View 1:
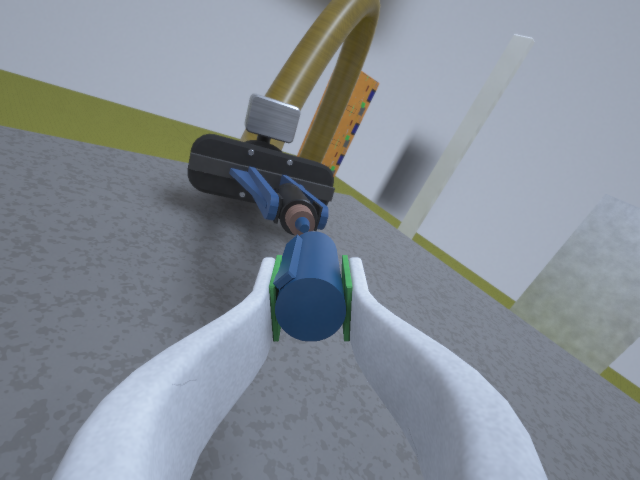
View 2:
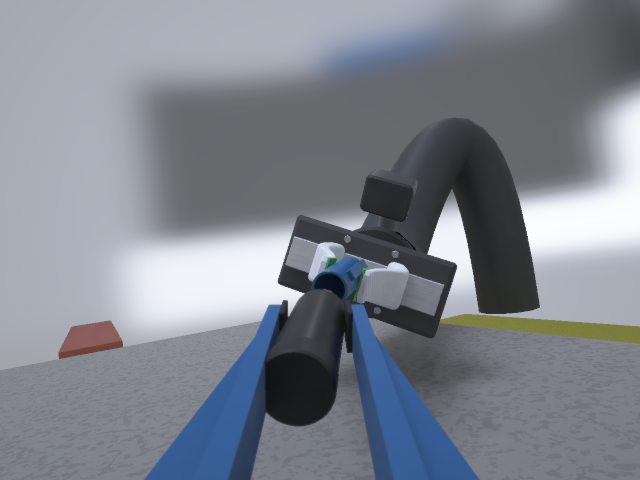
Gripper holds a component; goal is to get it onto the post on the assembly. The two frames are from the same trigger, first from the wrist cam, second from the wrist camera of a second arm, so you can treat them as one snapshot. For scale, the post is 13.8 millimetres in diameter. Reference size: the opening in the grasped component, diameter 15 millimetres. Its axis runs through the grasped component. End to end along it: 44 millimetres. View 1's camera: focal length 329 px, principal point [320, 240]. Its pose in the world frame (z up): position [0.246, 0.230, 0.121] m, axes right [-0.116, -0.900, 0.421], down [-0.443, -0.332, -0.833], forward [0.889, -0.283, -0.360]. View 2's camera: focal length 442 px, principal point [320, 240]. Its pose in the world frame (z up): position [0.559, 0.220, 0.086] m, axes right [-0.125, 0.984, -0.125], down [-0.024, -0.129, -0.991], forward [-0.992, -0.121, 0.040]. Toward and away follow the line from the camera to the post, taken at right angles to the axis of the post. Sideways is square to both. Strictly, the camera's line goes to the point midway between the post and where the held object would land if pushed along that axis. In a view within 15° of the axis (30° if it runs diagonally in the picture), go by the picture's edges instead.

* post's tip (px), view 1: [304, 228]
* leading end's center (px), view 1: [313, 253]
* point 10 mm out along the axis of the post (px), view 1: [308, 235]
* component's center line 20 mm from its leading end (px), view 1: [312, 274]
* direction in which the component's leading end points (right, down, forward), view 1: [0.00, -0.28, 0.96]
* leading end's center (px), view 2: [329, 289]
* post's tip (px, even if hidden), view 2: [325, 299]
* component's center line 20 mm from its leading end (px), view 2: [339, 280]
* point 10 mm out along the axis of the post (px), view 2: [327, 292]
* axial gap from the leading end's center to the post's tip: 25.7 mm
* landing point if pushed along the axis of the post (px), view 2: [324, 304]
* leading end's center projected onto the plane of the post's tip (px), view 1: [304, 234]
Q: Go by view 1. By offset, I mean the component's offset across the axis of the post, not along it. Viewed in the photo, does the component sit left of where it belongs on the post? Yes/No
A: Yes
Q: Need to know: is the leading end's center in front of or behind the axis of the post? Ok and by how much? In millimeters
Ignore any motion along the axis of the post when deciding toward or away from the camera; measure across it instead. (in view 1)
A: behind, 2.1 mm
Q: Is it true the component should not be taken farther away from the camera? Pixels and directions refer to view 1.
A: Yes
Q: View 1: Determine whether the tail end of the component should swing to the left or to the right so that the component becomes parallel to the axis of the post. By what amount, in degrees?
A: right, 9 degrees
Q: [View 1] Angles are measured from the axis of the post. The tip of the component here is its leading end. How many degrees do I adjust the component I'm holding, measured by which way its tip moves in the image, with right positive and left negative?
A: -9°
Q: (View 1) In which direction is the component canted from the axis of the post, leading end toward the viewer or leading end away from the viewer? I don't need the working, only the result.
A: away
